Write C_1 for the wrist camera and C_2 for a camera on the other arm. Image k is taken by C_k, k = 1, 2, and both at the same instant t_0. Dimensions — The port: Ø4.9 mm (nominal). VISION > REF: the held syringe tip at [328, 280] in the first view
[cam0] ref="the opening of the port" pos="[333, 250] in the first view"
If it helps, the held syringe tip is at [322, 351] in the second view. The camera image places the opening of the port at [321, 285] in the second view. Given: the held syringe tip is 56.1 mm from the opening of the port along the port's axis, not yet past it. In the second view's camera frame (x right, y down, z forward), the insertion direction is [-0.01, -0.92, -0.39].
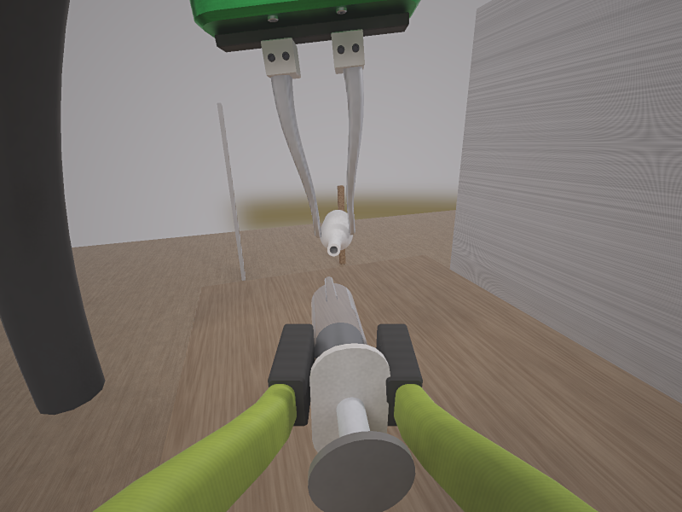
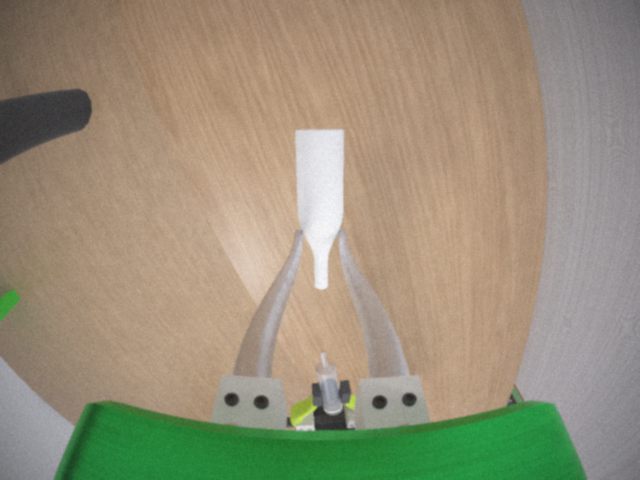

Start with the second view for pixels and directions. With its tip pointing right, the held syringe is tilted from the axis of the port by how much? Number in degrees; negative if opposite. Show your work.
Tip at [322, 351]
50 mm back along its center line: [329, 388]
If it were straight, that would be at [322, 392]
The difference has a component of 6.9 px right
At about 1.2 px/mm, that's 6.9 / 1.2 = 5.8 mm
Its back end leans asin(5.8 / 50) = 7° that way, so its tip points left
Final answer: -7
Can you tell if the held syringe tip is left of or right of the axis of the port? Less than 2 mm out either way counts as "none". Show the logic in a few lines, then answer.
Tip at [322, 351], port at [321, 285]
Gap along the axis ≈ 56.1 mm
Pushed straight in, it lands at [321, 286]
Its miss has a component of 0.3 px right
Scale that way ≈ 1.61 px/mm
Offset = 0.3 / 1.61 = 0.2 mm
Final answer: none
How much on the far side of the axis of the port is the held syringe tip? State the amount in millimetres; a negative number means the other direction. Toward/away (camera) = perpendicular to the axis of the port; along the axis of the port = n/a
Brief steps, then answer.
The second view: tip at [322, 351], port at [321, 285]
The first view: tip at [328, 280], port at [333, 250]
Let g be the gap along the axis, d the offset away from the second view's camera, and s the offset to the right in the second view
s ≈ 0.2 mm
In the second view it looks 48.4 mm out along the axis: 0.85 g - 0.53 d = 48.4
In the first view it looks 12.8 mm out along the axis: 0.25 g + 0.94 d - 0.24 s = 12.8
Solving: g = 56.2 mm, d = -1.3 mm
Final answer: -1.3
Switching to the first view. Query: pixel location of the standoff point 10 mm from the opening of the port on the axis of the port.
[333, 254]
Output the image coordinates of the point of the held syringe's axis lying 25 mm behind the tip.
[333, 309]
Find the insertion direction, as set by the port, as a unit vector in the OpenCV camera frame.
[0.00, -0.25, 0.97]
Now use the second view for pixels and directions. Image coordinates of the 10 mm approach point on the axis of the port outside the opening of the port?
[321, 298]
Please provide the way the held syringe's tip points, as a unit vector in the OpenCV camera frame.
[-0.13, -0.88, -0.45]
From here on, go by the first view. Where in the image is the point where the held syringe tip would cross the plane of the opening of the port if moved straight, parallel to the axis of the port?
[333, 247]
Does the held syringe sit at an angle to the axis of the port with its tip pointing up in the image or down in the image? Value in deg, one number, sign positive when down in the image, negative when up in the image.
-4
